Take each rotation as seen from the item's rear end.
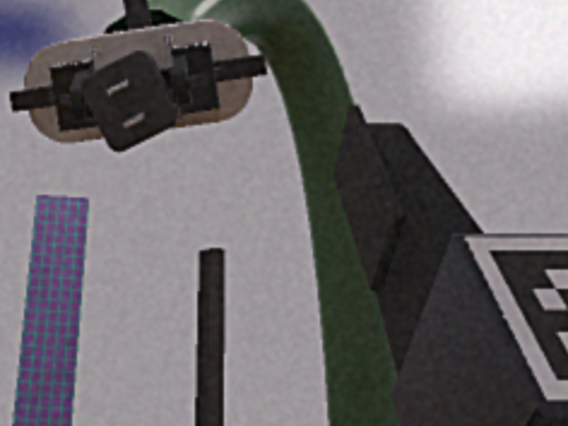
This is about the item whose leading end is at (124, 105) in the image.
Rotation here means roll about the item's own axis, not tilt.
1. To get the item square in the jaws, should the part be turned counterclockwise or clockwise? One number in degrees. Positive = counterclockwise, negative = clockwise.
18

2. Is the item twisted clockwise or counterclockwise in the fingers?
Clockwise
